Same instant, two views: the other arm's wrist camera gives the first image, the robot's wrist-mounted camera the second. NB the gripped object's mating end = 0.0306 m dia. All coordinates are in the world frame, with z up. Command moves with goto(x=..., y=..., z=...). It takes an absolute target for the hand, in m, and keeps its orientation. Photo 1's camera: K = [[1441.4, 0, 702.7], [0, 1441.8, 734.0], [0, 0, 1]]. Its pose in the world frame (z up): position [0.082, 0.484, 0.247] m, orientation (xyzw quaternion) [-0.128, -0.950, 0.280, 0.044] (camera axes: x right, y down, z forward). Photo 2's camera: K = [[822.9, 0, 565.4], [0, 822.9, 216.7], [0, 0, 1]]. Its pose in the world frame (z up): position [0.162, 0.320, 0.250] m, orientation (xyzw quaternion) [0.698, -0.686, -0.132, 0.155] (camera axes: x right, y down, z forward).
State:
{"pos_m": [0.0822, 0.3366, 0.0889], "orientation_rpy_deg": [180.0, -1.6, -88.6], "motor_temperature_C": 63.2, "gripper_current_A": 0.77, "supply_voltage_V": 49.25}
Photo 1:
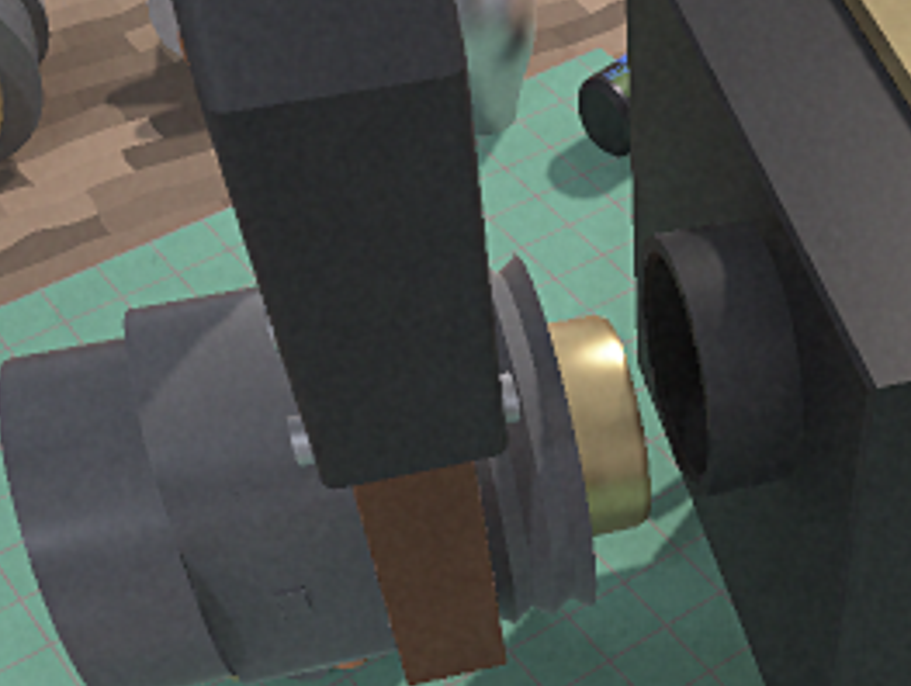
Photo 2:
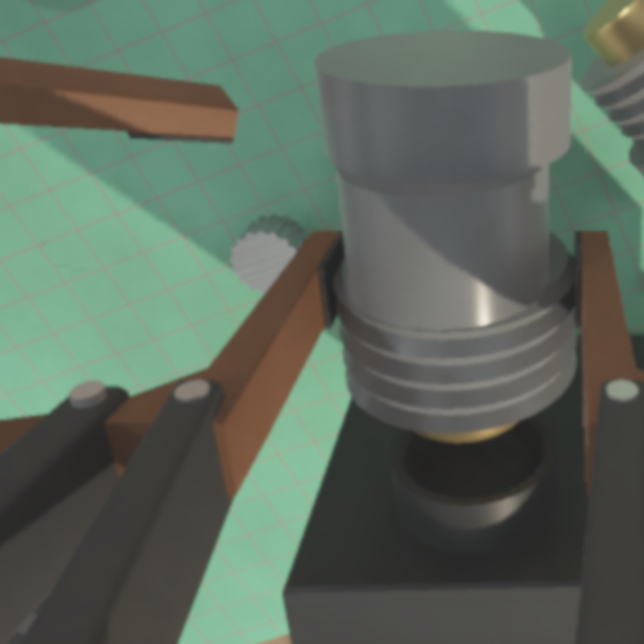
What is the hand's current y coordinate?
0.3366

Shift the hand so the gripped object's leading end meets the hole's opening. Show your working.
Now at [0.0822, 0.3366, 0.0889]
Move by [-0.0082, -0.0025, 0.0056]
x: 0.0822 - 0.0082 = 0.0740
y: 0.3366 - 0.0025 = 0.3341
z: 0.0889 + 0.0056 = 0.0945
Answer: goto(x=0.0740, y=0.3341, z=0.0945)

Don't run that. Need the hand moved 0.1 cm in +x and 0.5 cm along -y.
goto(x=0.0832, y=0.3316, z=0.0889)
